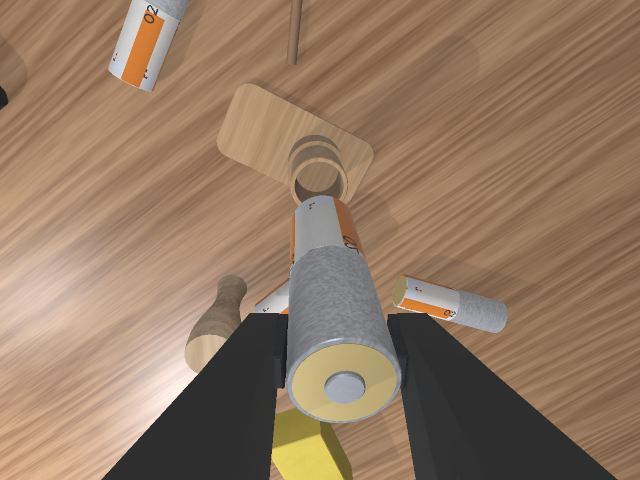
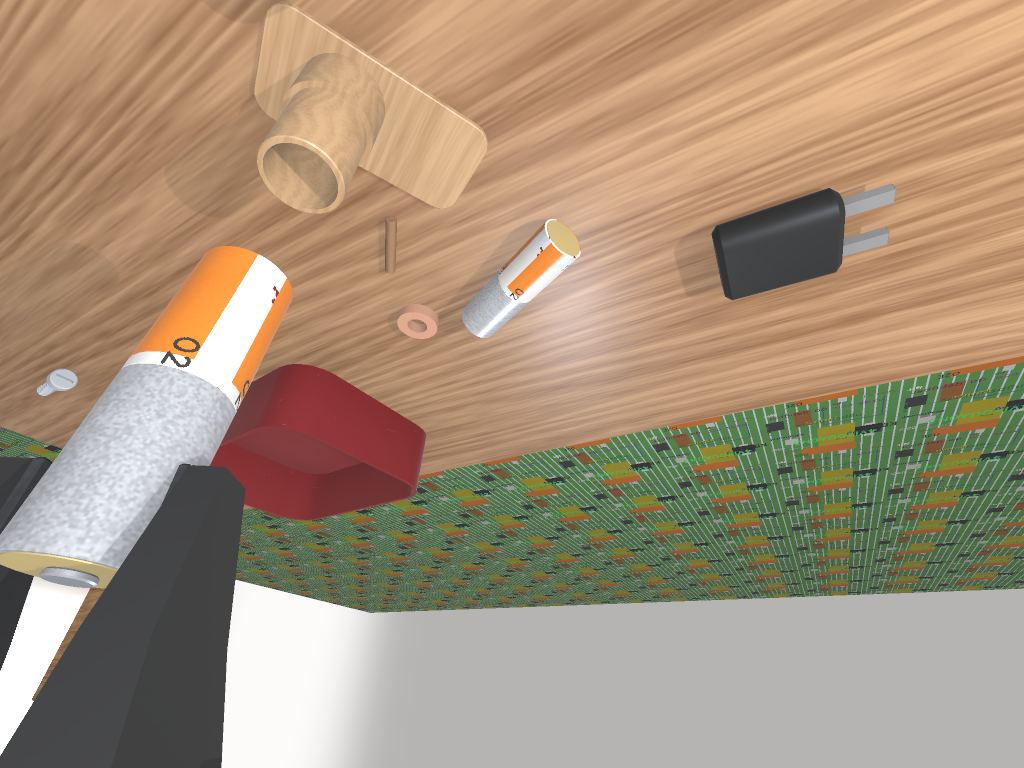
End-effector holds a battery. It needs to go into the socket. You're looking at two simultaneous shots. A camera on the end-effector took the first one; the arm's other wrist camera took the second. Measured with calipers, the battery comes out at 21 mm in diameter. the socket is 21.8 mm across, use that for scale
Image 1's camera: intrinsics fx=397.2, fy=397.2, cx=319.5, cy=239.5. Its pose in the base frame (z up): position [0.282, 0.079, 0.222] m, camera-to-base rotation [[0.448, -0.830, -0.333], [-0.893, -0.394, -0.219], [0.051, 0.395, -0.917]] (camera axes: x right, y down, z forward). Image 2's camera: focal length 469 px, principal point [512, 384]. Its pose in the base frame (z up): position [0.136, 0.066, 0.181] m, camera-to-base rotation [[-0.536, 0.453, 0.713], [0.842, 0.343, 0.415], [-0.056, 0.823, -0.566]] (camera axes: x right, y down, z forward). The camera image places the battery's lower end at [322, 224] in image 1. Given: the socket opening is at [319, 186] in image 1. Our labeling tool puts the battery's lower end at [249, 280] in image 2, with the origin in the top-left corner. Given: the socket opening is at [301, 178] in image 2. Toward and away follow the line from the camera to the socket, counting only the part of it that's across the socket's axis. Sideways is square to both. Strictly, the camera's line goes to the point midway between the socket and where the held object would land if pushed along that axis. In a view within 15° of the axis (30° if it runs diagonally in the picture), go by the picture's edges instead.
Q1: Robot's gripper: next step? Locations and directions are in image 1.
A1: Swing the battery's tail end 3.2° closer to the camera, pivoting on its leading end. Shift the battery 1 mm right. Then slide it straight in.
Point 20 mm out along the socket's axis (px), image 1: [321, 200]
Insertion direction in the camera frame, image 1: [-0.05, -0.40, 0.92]
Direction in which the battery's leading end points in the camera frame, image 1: [-0.05, -0.45, 0.89]
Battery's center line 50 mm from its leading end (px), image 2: [141, 459]
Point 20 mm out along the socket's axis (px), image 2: [279, 219]
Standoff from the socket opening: 45 mm
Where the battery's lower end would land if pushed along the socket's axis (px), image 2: [304, 176]
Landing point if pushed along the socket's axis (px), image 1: [316, 187]
